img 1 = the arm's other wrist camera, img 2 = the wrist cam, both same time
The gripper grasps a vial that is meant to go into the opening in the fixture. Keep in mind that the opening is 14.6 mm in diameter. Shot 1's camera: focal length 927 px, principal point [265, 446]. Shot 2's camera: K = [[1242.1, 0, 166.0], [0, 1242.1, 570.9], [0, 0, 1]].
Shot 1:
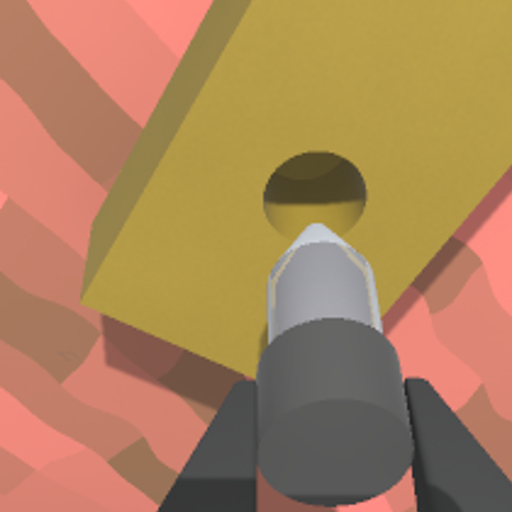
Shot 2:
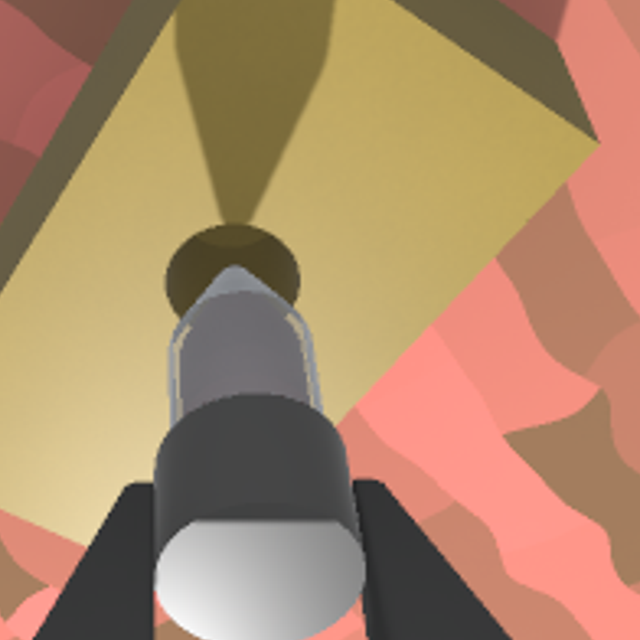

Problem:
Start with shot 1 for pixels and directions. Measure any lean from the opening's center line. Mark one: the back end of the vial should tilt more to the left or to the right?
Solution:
right
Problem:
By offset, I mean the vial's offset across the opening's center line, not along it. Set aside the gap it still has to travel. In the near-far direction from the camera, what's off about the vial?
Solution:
It's too far from the camera.
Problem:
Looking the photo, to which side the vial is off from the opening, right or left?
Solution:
Left
